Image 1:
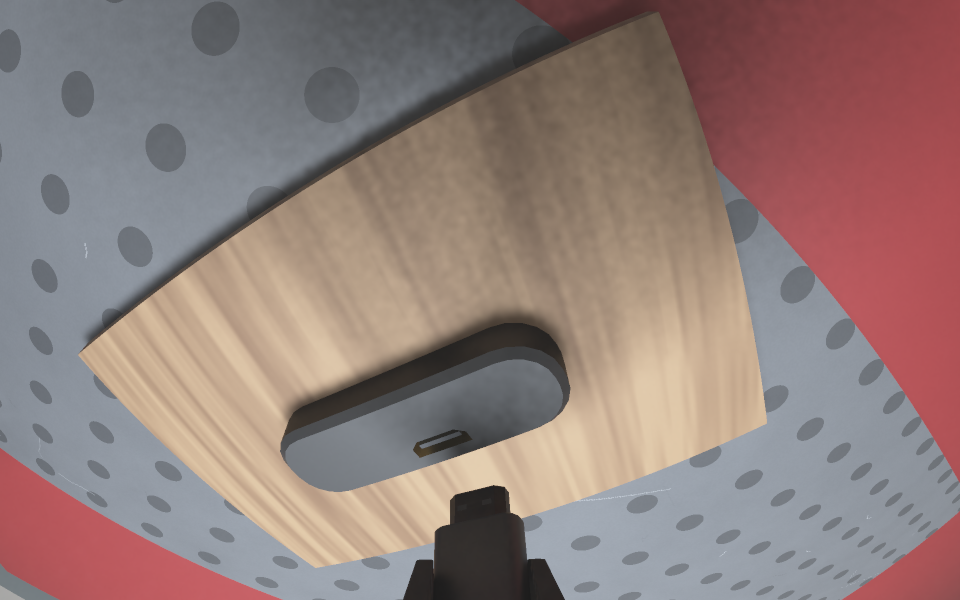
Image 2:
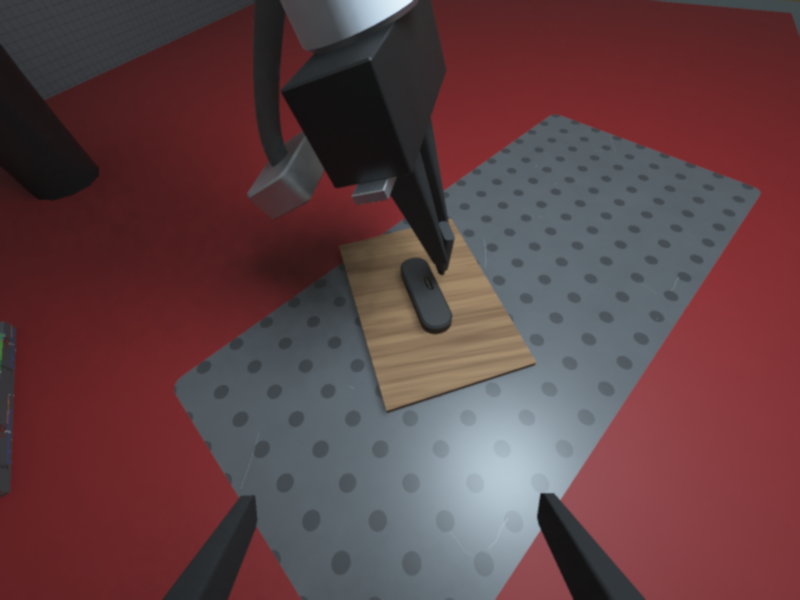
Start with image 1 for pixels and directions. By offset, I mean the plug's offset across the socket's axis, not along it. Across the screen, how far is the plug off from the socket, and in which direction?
9.2 mm to the right

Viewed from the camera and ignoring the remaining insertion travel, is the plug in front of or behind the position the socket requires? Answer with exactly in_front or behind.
behind

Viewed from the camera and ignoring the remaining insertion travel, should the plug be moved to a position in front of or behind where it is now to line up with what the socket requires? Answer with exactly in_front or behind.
in_front

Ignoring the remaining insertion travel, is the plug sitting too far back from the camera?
Yes.

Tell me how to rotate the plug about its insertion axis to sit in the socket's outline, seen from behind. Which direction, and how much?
Counterclockwise, 4.2 degrees

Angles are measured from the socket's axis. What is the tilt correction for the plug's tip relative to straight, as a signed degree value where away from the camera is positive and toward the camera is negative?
+3.9°

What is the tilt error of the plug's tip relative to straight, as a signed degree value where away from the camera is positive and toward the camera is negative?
-3.9°
